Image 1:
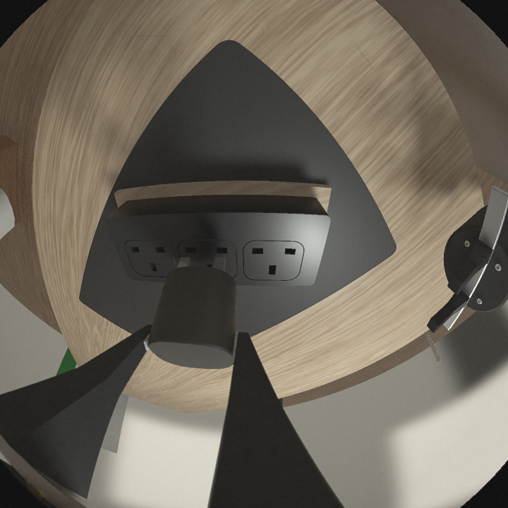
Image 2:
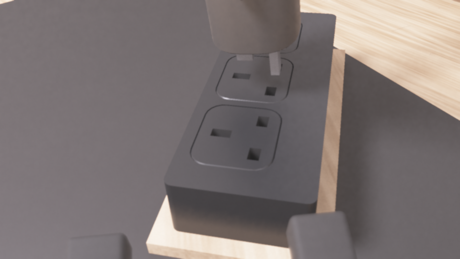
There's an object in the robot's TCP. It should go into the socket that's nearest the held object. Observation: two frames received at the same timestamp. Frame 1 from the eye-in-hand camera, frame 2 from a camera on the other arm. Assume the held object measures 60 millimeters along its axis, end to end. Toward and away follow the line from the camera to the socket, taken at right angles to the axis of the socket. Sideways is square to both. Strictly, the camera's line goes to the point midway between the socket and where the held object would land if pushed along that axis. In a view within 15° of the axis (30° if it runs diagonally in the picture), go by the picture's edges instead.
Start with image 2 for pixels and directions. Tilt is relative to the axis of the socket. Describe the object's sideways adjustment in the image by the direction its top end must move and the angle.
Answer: Right, 5°

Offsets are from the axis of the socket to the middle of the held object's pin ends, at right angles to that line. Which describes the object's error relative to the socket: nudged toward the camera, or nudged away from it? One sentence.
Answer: It's nudged toward the camera.

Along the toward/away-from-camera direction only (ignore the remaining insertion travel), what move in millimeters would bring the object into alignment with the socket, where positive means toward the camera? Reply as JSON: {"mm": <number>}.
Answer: {"mm": -1.4}

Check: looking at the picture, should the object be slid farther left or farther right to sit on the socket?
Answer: Farther left
